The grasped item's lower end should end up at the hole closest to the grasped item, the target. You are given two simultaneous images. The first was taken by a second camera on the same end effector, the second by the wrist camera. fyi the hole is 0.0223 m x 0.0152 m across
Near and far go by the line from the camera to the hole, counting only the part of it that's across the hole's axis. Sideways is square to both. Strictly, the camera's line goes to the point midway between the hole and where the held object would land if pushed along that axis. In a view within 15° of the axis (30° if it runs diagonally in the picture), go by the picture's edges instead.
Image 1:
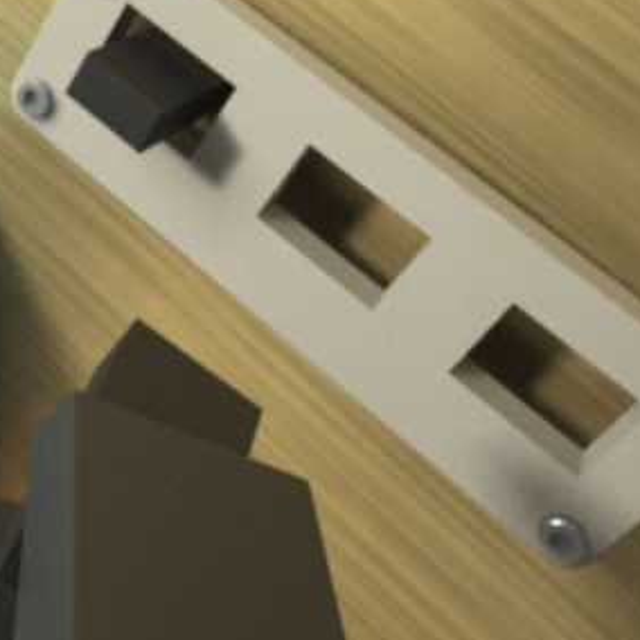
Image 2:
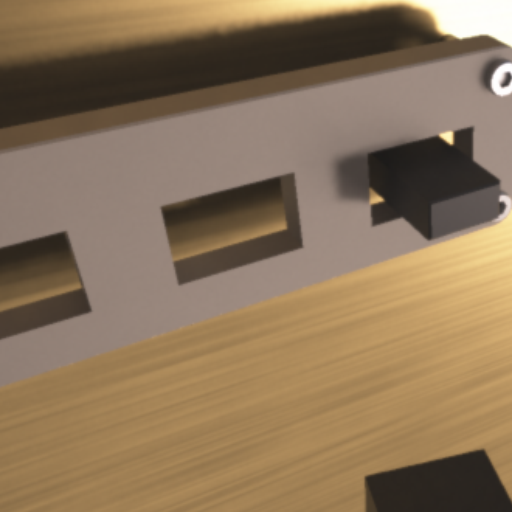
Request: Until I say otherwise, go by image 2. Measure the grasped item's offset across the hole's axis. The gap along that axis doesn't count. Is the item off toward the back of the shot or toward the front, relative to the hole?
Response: Toward the back

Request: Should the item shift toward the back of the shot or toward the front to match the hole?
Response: Toward the front

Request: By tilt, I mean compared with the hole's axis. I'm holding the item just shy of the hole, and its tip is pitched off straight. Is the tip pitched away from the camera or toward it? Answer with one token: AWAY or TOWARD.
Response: AWAY

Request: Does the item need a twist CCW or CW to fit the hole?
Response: It needs a 3° twist CCW.

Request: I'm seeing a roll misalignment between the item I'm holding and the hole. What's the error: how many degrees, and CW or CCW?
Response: 3° CW

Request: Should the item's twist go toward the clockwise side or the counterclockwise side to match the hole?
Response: counterclockwise

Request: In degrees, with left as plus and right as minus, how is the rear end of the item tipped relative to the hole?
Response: +11°

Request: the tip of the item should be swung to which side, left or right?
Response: left

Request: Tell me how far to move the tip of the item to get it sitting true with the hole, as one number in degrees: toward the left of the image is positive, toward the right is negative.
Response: 11°
